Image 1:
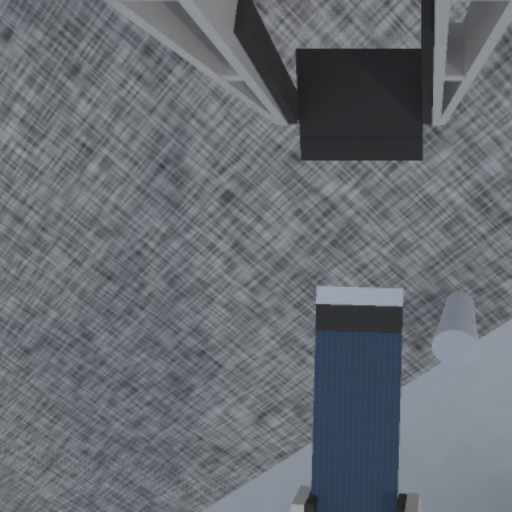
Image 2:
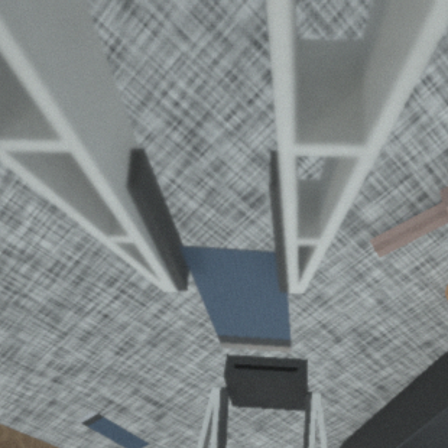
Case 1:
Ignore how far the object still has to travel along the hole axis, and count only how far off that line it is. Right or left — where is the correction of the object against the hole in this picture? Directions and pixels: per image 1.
Right
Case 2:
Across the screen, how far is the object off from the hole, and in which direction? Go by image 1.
1.7 mm to the left
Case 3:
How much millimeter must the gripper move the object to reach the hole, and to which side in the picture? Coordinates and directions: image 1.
1.7 mm to the right
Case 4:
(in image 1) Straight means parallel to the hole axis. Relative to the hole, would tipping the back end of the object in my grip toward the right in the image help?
Yes
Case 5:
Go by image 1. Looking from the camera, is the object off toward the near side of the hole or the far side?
Near side
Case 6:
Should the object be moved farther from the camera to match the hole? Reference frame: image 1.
Yes
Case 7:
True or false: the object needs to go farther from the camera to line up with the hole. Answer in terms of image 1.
True
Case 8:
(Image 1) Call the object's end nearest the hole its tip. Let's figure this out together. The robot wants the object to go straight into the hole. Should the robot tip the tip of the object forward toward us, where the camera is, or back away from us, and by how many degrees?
Forward toward us, 11.6 degrees.
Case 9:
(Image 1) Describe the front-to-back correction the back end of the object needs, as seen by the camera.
Leaning away from the camera
